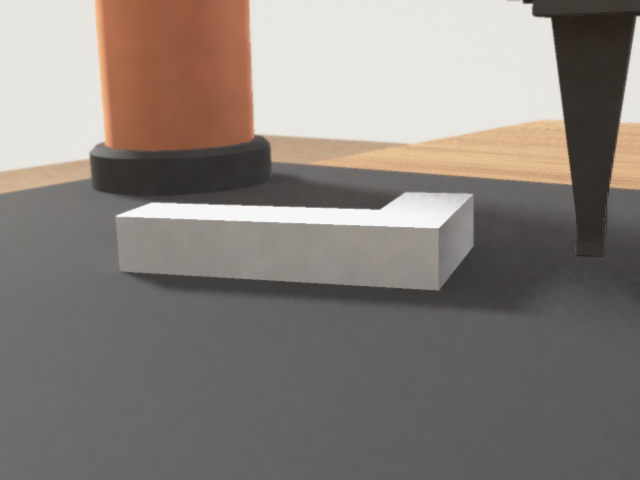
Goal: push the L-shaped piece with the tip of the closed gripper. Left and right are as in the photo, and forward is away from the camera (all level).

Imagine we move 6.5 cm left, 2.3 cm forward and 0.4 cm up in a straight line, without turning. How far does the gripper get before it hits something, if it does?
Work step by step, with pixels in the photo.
Path of the gripper's tip: (591, 249) to (354, 225)
Height above the table: 0.9 cm to 1.3 cm
After 3.6 cm, a finger hits the L-shaped piece at (443, 221).
Answer: About 3.6 cm
